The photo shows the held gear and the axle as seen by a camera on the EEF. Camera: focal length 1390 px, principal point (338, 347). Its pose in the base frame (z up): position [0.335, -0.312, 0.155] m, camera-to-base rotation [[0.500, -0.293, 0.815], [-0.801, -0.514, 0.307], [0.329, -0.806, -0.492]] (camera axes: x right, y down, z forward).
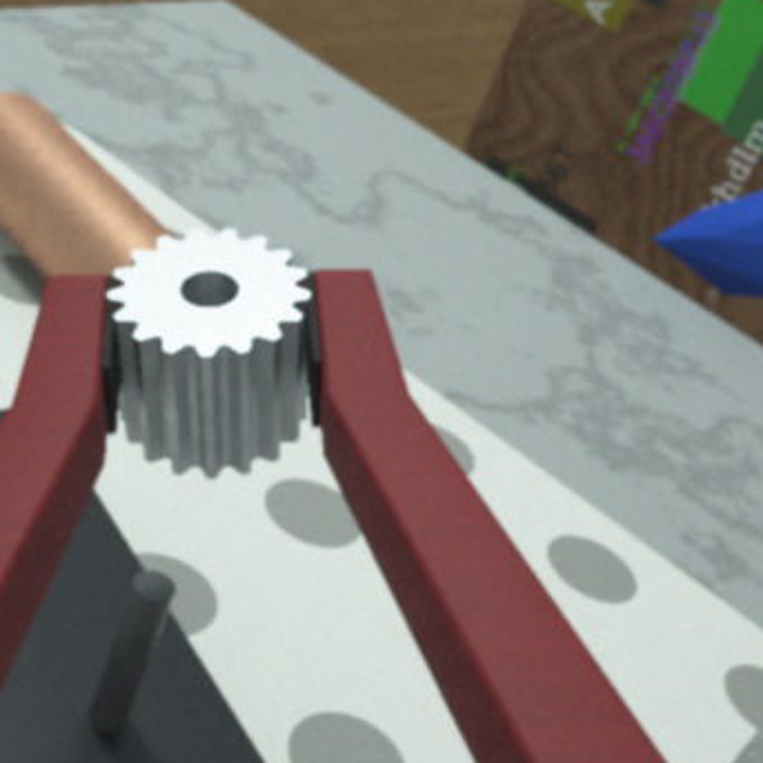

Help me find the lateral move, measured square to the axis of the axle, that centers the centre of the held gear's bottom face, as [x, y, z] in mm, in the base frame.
[-1.9, -1.4, 0.0]
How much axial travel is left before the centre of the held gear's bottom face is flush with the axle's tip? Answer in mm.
25.3 mm
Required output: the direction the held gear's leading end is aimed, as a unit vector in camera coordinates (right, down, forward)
[-0.03, 0.75, 0.66]
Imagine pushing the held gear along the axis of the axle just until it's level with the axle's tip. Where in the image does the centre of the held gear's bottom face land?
(155, 572)
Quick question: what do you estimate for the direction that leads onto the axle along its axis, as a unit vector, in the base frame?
[0.00, 0.00, -1.00]
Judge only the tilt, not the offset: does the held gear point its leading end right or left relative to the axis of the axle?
Right
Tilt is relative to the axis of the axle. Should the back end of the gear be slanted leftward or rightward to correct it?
It should be slanted rightward.
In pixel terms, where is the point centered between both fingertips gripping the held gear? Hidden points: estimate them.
(212, 306)
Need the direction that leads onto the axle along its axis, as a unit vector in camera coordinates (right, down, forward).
[-0.33, 0.81, 0.49]
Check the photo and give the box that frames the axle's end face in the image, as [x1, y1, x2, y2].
[133, 570, 175, 601]
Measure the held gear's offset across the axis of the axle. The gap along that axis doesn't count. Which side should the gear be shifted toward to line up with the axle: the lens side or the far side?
the lens side
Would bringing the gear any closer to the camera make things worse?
No
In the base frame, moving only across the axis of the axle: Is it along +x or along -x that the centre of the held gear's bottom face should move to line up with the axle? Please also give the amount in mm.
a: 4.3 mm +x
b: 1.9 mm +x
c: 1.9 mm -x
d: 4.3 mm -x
c
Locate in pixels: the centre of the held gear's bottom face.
(214, 411)
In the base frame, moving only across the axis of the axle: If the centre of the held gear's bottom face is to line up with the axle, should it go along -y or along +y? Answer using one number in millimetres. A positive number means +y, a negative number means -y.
-1.4
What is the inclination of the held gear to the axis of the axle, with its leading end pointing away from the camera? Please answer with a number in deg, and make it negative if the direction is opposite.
13
